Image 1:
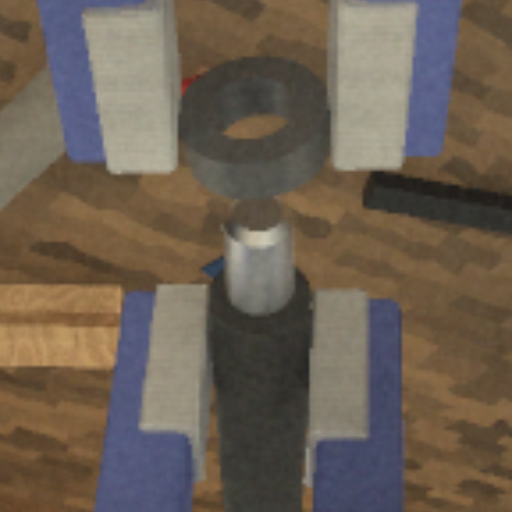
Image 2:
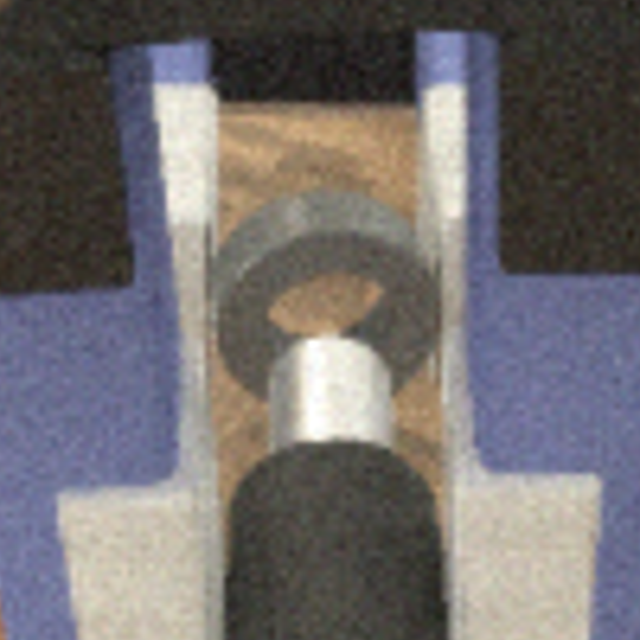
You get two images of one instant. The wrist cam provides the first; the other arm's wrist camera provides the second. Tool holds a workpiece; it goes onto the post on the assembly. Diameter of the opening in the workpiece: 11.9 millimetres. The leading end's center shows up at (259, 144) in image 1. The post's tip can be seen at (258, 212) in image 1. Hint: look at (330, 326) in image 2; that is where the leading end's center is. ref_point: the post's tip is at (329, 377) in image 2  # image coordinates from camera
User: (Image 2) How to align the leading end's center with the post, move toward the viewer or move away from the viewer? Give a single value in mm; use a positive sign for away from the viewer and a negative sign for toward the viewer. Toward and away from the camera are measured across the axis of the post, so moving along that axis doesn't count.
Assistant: -2
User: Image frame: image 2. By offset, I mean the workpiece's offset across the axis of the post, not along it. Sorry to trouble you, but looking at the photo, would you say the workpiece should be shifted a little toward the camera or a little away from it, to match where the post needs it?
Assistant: toward
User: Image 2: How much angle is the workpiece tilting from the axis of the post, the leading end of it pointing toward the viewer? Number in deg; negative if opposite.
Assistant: -1
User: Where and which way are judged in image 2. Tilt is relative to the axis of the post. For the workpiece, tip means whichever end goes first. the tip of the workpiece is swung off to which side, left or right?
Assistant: right
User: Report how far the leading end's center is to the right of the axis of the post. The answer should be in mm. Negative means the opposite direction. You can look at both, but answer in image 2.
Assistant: 0
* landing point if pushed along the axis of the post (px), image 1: (260, 200)
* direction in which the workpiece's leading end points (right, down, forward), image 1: [0.21, 0.59, 0.78]
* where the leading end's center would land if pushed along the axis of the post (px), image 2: (332, 399)
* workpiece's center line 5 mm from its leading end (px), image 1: (253, 119)
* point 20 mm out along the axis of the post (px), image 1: (255, 114)
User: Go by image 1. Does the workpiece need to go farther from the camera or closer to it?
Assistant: Closer to the camera, by 2 mm.
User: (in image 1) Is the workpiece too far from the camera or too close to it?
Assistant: Too far from the camera, by 2 mm.
